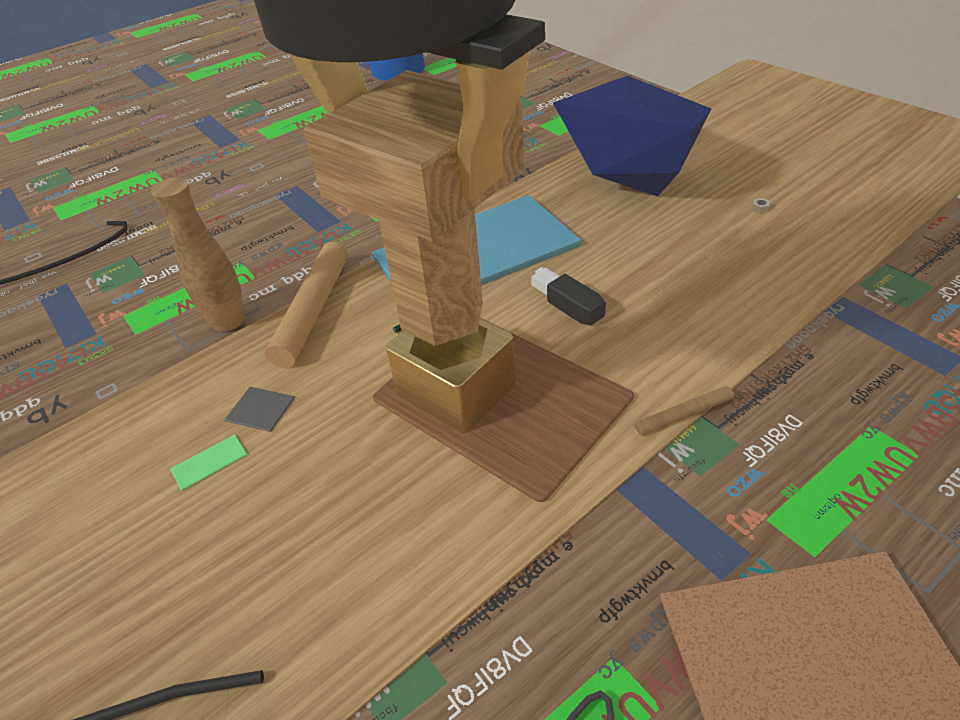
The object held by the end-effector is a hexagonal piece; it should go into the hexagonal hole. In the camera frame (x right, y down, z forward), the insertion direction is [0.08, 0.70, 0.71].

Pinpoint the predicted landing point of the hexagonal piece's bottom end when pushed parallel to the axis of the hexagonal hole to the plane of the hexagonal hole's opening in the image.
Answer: [448, 354]
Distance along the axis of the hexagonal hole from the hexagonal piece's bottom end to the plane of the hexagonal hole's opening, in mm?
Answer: 24 mm
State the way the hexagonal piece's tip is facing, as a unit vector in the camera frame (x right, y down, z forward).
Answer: [0.07, 0.70, 0.71]
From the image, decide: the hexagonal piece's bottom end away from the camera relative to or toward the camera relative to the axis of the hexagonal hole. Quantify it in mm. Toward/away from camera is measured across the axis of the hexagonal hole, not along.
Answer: toward, 9 mm
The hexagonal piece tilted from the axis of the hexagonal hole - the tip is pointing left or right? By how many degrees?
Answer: 0°
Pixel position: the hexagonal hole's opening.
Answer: [448, 340]
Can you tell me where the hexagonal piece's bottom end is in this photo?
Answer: [442, 315]
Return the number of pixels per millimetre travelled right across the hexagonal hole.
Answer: 2.1
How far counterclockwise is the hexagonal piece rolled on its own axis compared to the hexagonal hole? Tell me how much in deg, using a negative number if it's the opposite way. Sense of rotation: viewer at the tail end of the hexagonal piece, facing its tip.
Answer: +2
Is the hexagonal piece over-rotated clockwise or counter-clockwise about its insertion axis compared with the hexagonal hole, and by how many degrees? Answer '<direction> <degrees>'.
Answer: counter-clockwise 2
